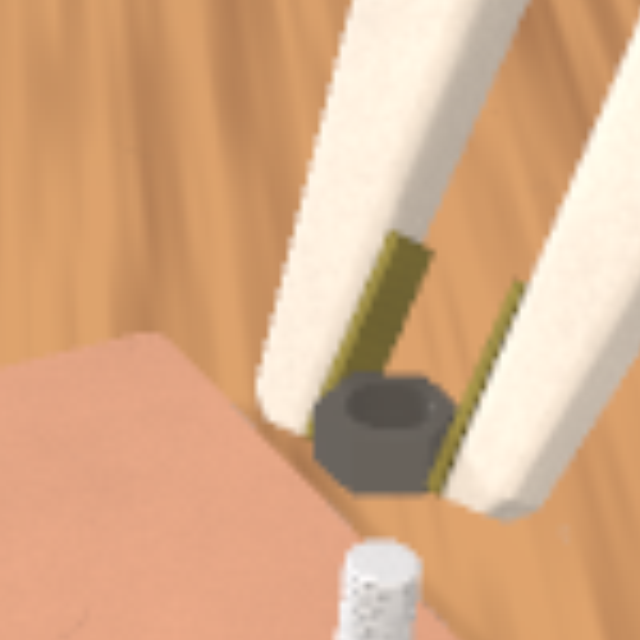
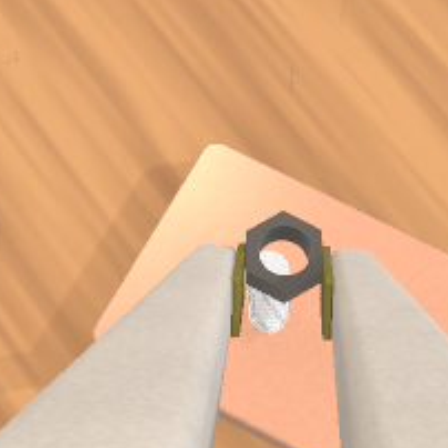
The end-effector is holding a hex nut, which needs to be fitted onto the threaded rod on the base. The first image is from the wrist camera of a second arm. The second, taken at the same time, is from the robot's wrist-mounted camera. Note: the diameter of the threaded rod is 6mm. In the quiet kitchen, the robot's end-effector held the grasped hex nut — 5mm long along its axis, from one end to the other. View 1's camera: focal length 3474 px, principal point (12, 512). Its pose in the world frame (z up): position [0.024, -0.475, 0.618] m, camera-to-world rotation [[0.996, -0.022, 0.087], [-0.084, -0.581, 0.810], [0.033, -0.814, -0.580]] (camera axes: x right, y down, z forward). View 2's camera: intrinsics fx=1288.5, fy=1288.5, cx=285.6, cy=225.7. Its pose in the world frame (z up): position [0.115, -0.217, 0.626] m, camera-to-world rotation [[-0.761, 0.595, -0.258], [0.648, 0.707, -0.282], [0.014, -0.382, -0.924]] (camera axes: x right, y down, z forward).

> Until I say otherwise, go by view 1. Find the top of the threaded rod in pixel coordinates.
(383, 560)
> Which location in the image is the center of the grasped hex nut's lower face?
(384, 463)
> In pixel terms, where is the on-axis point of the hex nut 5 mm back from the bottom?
(388, 407)
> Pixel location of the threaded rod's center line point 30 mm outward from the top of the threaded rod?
(423, 223)
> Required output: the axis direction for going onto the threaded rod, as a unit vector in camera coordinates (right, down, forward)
[-0.03, 0.81, 0.58]
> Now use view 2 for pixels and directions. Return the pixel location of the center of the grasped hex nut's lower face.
(282, 264)
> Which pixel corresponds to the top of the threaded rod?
(268, 269)
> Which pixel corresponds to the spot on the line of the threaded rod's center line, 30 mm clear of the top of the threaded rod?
(268, 178)
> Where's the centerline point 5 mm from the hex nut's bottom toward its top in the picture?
(284, 250)
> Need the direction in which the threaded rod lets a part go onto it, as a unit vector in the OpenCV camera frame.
[-0.01, 0.38, 0.92]
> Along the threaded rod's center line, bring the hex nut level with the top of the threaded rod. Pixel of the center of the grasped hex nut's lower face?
(281, 283)
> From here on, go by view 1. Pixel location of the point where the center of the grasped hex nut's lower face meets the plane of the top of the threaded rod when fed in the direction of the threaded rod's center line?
(376, 540)
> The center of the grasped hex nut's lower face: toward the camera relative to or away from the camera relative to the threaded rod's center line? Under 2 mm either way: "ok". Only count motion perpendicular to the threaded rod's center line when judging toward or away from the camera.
away
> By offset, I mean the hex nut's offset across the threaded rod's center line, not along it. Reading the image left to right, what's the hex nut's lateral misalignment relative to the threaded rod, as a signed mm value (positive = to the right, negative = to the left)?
-1 mm
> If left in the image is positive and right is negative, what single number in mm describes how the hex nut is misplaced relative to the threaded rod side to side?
+1 mm
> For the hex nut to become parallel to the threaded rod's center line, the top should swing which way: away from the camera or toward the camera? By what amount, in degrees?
toward, 1.6°
